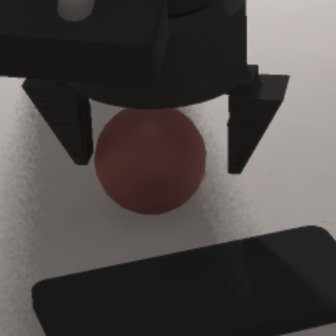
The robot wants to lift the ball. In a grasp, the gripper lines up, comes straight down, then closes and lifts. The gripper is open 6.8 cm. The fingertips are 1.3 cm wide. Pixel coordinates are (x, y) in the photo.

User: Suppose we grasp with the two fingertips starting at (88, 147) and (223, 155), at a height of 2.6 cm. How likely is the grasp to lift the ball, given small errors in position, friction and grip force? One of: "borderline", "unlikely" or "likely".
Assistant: likely
